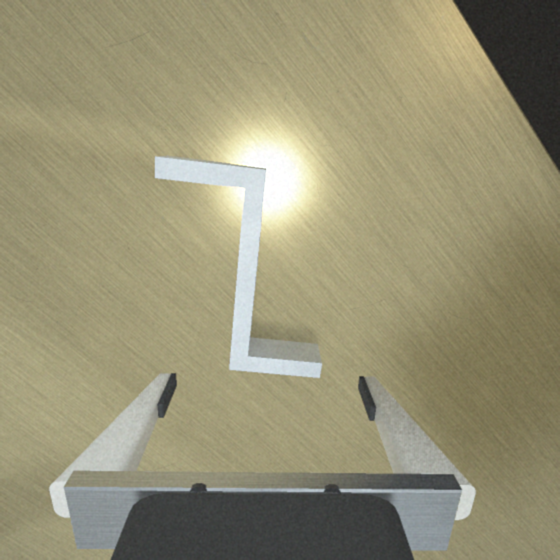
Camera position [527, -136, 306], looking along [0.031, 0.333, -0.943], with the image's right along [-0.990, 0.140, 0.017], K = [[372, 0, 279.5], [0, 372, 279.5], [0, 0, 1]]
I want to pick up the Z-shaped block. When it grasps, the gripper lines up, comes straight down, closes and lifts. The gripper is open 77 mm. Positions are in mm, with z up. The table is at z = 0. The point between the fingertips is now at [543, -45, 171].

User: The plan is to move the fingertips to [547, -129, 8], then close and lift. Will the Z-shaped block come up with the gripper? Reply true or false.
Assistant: false
